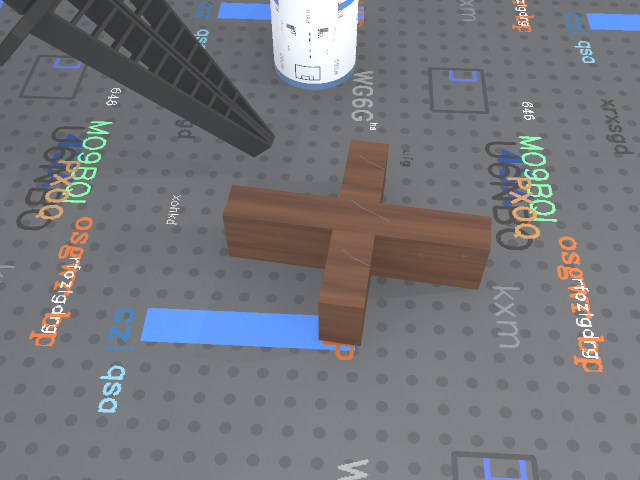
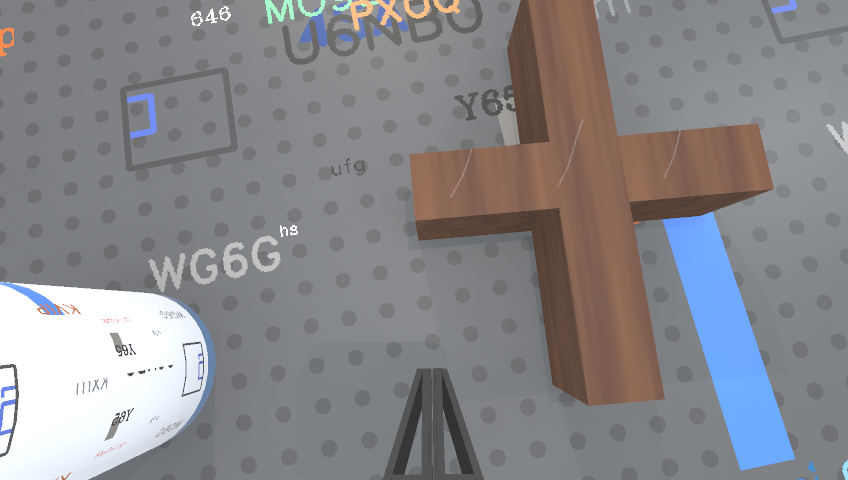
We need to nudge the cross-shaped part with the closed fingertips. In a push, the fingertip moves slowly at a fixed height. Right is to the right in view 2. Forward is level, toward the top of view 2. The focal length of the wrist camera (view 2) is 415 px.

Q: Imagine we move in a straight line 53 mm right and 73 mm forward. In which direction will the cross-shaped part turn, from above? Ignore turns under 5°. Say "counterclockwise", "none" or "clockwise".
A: none

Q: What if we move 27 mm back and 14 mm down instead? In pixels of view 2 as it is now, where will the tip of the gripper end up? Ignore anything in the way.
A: [432, 464]

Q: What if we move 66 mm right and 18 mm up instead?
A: [694, 396]

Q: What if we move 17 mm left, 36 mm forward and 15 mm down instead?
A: [381, 268]

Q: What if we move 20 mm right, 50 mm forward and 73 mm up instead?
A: [570, 106]
